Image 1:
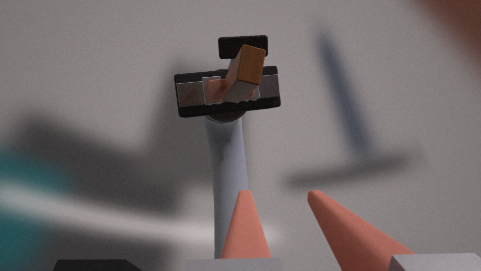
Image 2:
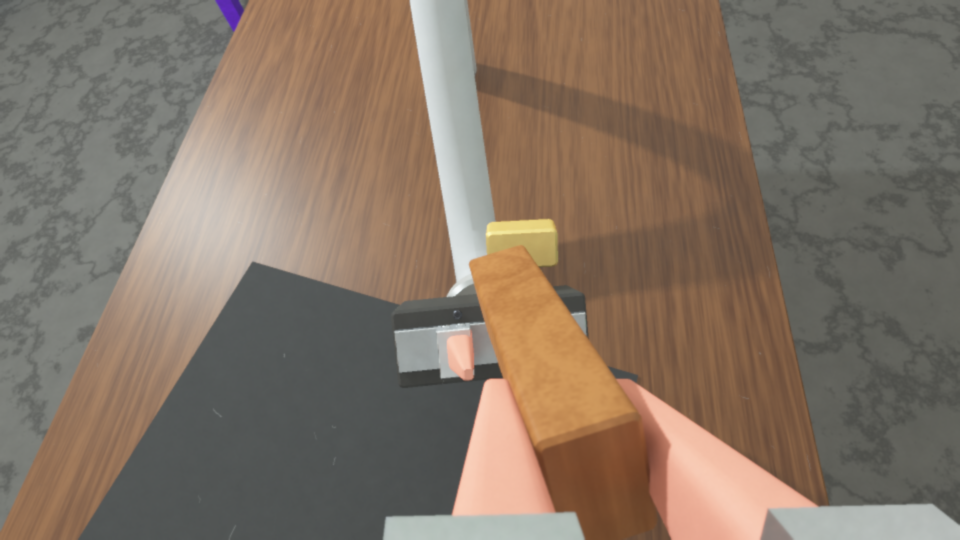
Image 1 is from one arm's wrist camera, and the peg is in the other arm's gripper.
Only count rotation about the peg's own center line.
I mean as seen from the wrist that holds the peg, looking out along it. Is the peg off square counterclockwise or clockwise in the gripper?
counterclockwise

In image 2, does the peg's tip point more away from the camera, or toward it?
away

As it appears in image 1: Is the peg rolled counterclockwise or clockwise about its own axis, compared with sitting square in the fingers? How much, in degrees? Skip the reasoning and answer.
clockwise, 17.4°

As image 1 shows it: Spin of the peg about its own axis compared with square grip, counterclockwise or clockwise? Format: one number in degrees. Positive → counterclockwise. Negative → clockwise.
-17.4
